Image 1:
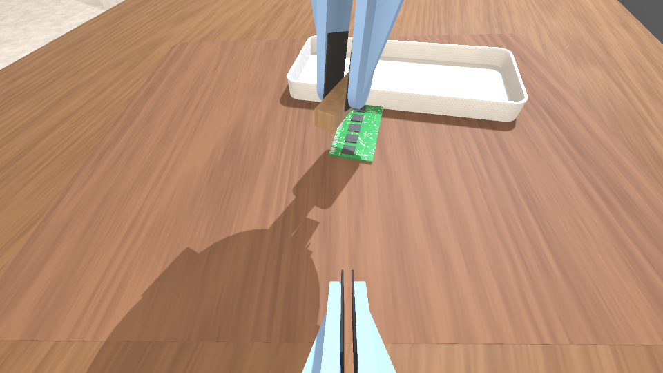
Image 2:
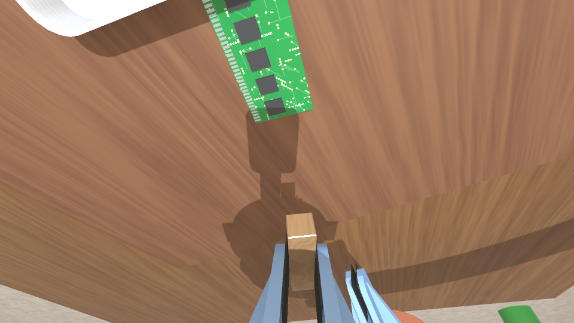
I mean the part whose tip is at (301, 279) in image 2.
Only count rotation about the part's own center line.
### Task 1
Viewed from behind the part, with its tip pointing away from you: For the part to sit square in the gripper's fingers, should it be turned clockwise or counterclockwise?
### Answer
Clockwise
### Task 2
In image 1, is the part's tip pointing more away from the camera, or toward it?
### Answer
Toward
